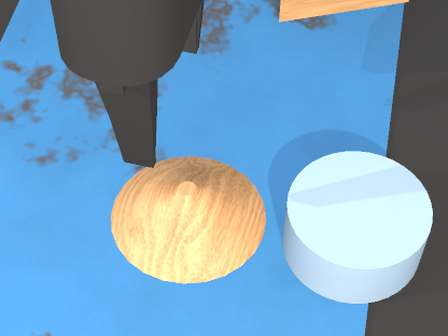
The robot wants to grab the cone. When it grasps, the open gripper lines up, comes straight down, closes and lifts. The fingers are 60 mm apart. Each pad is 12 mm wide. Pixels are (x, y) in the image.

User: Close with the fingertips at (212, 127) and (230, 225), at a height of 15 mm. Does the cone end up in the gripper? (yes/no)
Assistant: no
